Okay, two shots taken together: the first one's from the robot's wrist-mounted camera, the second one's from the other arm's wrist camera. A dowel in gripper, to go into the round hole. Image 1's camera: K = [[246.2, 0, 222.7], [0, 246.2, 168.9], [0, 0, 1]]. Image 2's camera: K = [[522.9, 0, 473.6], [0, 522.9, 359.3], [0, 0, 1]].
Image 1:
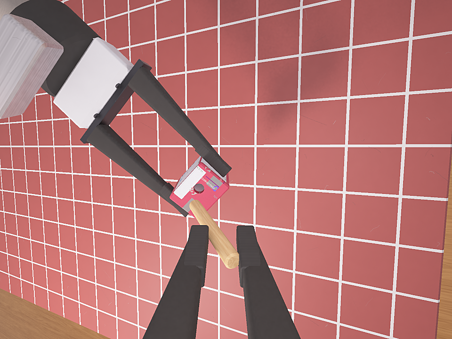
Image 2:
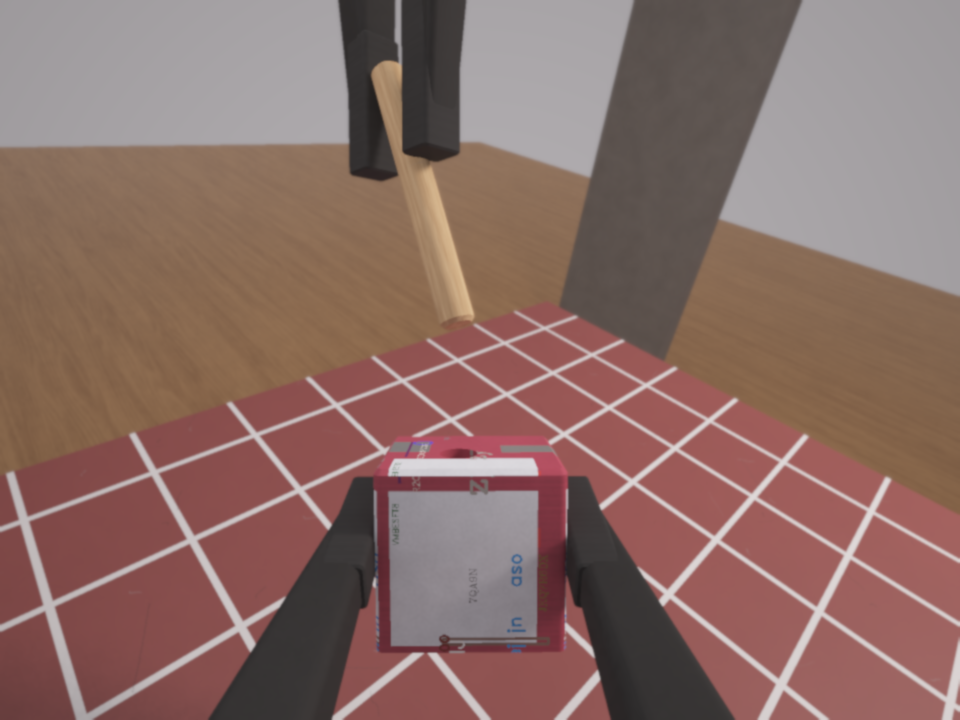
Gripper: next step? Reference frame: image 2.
Tilt the dowel's back end 15° right and 16° toward the camera, pivoting on its tip. Then guide it straight in.
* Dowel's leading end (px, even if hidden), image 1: (194, 204)
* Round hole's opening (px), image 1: (198, 188)
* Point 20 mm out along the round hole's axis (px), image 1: (196, 198)
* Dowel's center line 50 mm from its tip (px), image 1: (219, 240)
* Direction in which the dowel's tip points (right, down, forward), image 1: [-0.36, -0.25, 0.90]
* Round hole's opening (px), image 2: (458, 453)
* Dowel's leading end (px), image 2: (458, 325)
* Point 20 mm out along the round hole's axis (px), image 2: (458, 370)
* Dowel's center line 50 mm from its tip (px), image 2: (405, 138)
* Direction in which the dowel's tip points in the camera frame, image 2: [0.27, 0.95, -0.17]
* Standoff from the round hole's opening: 30.7 mm
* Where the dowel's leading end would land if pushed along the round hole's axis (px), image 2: (458, 453)
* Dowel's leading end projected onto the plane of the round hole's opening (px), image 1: (198, 188)
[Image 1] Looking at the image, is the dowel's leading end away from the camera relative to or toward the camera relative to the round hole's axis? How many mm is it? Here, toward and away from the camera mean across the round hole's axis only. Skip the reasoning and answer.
Away, 0.1 mm
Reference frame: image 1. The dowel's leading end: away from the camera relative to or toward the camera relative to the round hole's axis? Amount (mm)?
Away, 0.1 mm
